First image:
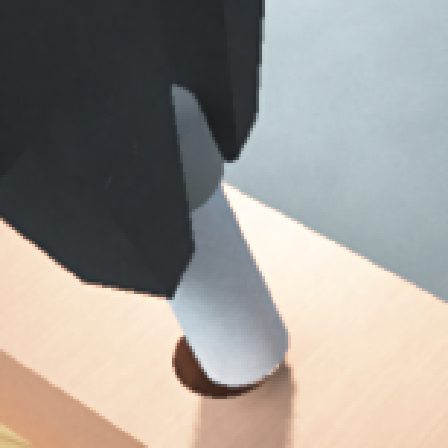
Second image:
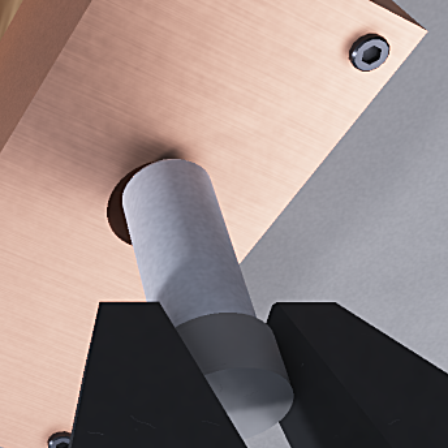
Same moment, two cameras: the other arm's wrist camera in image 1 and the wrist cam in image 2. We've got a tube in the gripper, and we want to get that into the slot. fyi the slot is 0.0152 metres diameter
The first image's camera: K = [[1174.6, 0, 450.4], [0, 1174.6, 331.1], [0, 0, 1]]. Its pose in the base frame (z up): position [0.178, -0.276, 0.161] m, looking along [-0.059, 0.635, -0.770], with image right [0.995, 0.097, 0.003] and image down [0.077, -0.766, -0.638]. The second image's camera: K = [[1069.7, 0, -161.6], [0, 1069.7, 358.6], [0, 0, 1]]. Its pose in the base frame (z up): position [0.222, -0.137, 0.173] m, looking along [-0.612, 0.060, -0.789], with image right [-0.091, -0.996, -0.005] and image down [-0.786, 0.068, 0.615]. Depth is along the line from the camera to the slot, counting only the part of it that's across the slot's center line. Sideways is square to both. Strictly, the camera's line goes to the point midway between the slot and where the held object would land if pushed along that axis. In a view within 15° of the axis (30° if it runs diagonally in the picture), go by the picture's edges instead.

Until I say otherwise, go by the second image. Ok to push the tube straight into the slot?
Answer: No. Swing the tube's tail end 6° right and 10° toward the camera, pivoting on its leading end. Move the tube 1.9 mm left and 2.9 mm away from the camera. Then push it straight in.
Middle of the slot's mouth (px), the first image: (226, 355)
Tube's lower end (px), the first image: (248, 353)
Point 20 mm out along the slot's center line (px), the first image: (203, 257)
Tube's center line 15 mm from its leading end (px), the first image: (211, 279)
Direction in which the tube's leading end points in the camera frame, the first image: [0.20, 0.66, 0.73]
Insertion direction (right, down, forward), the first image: [0.00, 0.64, 0.77]
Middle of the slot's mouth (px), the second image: (157, 205)
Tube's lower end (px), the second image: (165, 189)
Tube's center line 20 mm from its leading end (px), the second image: (193, 287)
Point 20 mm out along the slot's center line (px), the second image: (191, 279)
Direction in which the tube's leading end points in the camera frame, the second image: [0.01, -0.76, 0.65]
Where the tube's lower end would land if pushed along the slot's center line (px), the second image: (163, 185)
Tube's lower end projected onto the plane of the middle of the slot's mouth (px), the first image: (249, 359)
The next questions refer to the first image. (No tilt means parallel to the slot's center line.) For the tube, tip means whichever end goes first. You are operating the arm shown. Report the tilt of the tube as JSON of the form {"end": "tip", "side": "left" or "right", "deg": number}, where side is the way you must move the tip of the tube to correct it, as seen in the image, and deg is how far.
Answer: {"end": "tip", "side": "left", "deg": 10}
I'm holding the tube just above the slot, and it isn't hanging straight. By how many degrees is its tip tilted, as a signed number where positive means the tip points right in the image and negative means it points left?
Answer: 10°
